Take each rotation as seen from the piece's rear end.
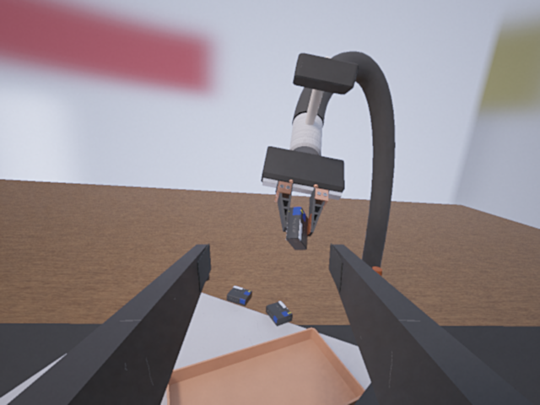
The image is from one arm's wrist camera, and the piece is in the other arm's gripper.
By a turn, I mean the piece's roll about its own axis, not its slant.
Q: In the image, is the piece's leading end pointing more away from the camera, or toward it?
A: Toward
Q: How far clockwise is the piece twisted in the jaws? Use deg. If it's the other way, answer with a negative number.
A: 30
